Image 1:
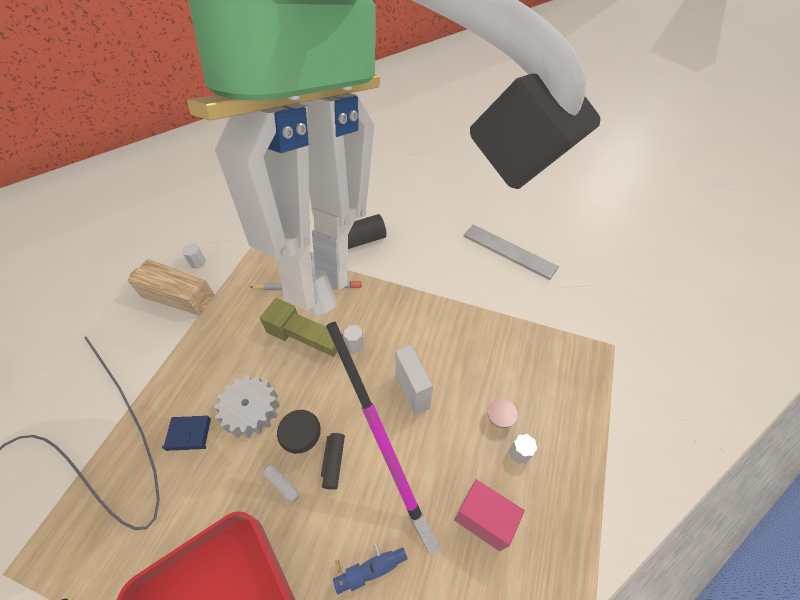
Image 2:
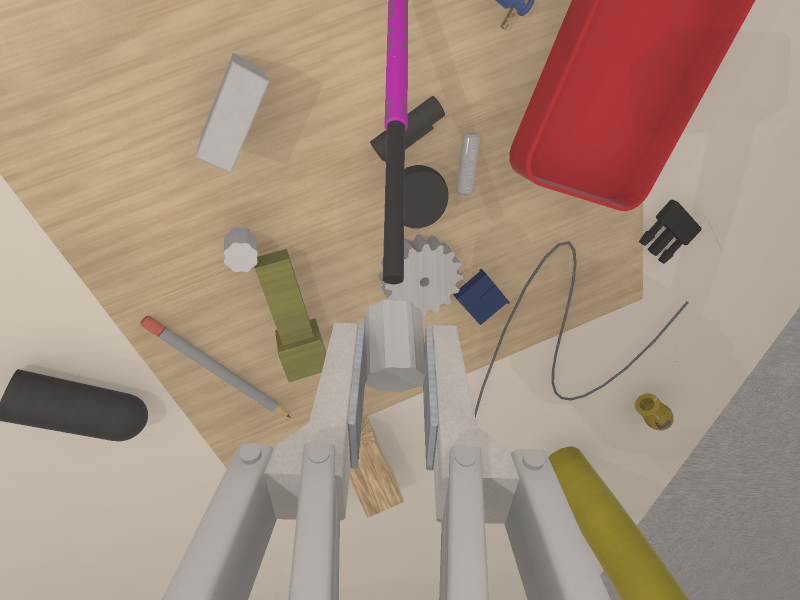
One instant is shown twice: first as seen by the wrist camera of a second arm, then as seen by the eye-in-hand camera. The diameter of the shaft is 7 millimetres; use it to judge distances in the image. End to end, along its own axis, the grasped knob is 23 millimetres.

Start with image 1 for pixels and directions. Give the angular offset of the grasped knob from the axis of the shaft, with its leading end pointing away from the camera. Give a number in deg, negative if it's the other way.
9

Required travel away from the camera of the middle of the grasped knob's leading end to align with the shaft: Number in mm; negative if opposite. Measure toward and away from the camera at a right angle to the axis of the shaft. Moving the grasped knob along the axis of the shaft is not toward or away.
0.0

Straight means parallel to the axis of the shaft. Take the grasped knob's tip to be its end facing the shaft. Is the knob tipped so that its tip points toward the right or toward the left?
Its tip points toward the left.

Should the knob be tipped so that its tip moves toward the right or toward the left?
Its tip should move toward the right.

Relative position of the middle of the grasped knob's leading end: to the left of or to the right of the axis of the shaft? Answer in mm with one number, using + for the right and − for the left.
0.0

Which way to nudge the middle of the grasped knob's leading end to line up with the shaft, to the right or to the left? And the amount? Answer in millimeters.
0.0 mm

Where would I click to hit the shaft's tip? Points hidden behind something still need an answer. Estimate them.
[331, 324]

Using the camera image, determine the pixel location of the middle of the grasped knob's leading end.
[323, 307]

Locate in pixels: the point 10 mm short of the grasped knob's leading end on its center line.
[318, 294]

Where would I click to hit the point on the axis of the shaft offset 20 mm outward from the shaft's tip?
[319, 297]

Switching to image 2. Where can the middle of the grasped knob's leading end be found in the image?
[392, 314]

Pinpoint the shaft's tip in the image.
[393, 279]

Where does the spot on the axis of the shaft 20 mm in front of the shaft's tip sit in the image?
[392, 336]

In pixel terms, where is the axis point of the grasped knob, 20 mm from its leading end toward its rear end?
[395, 371]

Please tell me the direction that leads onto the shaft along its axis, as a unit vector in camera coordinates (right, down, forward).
[0.01, -0.91, 0.41]

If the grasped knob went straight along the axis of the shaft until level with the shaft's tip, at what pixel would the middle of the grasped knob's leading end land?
[393, 279]

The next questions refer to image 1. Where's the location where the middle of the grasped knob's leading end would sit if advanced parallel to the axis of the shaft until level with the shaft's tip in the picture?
[331, 324]

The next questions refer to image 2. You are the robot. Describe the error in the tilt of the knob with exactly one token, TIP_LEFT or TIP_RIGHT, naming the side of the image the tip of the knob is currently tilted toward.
TIP_LEFT

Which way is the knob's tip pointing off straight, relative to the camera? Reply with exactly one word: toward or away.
away

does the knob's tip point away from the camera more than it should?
yes
